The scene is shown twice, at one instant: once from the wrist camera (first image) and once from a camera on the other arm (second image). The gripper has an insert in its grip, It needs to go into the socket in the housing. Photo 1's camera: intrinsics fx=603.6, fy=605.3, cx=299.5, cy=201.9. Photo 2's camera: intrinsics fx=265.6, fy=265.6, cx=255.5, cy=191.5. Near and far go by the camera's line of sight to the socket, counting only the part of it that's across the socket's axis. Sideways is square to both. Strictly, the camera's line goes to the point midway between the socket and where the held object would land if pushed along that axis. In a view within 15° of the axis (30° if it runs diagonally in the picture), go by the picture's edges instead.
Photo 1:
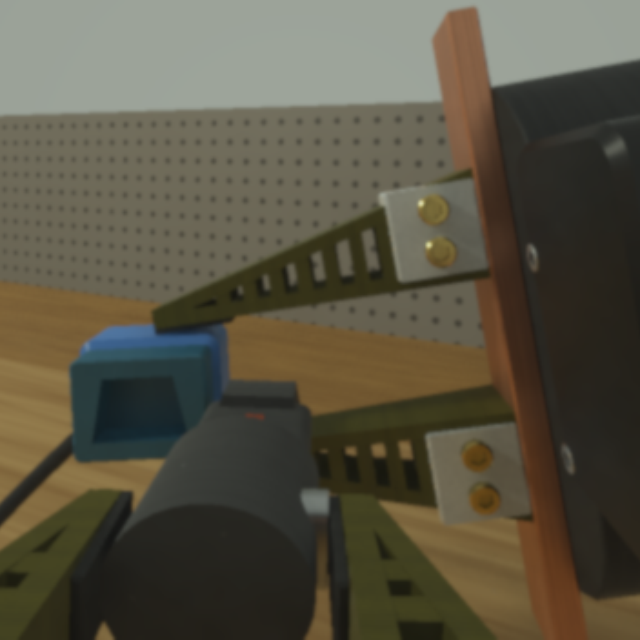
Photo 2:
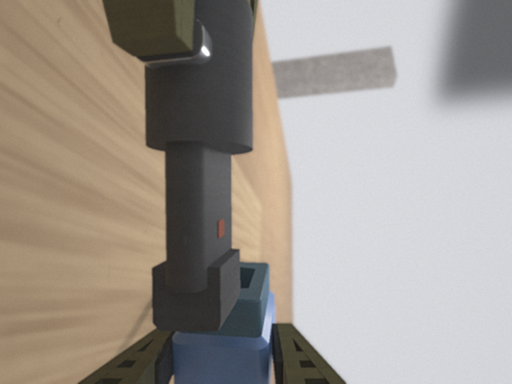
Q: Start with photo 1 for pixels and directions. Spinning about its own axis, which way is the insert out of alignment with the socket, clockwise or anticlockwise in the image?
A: It's out clockwise.

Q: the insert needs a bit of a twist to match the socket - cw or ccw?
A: ccw

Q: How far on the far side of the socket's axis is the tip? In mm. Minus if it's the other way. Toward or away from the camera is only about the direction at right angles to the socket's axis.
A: -11.5

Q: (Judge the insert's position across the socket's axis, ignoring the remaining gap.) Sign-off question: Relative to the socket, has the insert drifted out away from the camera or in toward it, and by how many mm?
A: In toward the camera, 11.5 mm

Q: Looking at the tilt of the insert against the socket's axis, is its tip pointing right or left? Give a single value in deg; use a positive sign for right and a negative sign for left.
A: 2

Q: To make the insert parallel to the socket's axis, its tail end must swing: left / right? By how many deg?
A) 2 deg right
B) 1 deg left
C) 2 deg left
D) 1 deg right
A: A

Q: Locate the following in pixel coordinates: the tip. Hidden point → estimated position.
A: [263, 405]

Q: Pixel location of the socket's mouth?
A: [138, 409]

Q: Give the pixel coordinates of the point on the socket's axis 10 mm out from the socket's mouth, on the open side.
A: [122, 430]

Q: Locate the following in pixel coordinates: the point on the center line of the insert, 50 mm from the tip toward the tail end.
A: [209, 584]

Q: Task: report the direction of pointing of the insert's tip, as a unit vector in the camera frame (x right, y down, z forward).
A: [0.04, -0.01, 1.00]

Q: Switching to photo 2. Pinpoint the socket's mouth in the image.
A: [230, 276]

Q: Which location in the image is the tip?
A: [204, 313]

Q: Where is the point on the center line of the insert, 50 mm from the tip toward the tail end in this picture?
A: [202, 25]

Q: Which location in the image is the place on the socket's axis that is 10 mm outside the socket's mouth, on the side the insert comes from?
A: [229, 239]

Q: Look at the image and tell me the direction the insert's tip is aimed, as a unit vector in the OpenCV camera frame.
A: [0.00, 1.00, 0.02]

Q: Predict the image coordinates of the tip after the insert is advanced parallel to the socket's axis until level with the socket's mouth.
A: [204, 327]

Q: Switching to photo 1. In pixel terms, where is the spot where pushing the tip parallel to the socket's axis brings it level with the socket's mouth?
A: [264, 400]
